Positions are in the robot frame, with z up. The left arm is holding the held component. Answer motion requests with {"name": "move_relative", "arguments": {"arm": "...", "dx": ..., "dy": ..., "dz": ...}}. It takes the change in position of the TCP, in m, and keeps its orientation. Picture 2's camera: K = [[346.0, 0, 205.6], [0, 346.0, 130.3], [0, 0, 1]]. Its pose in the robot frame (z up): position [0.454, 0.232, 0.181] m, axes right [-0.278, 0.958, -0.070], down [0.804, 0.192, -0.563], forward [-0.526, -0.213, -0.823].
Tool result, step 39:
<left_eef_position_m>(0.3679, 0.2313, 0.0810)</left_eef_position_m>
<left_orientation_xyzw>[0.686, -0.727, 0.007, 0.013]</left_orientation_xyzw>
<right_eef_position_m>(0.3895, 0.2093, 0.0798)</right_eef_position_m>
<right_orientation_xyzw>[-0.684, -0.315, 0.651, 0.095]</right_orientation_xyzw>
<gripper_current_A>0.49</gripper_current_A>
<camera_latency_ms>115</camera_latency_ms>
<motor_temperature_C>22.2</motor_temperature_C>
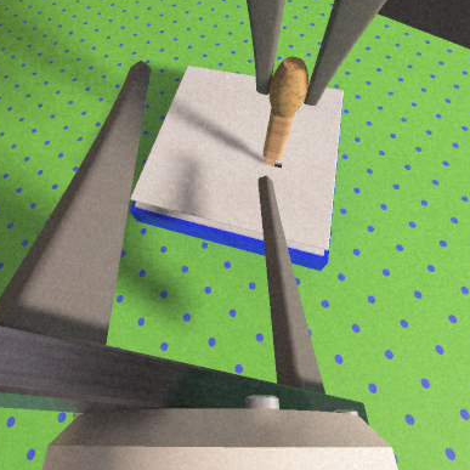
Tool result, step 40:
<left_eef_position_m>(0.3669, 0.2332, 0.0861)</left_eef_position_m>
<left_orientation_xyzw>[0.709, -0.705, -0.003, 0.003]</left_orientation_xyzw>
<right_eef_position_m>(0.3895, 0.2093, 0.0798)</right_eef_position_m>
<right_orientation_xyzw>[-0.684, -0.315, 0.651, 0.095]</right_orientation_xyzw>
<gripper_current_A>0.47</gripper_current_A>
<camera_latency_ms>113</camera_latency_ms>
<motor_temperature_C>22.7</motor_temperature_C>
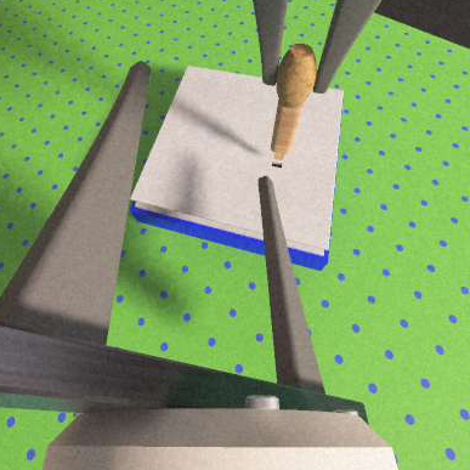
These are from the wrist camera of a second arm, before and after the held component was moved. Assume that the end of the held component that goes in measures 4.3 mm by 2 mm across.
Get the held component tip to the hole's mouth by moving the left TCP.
{"name": "move_relative", "arguments": {"arm": "left", "dx": 0.0000, "dy": -0.0002, "dz": -0.0066}}
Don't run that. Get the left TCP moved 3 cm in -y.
{"name": "move_relative", "arguments": {"arm": "left", "dx": 0.0000, "dy": -0.0300, "dz": 0.0000}}
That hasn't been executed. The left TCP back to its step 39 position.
{"name": "move_relative", "arguments": {"arm": "left", "dx": 0.0010, "dy": -0.0019, "dz": -0.0051}}
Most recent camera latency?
113 ms
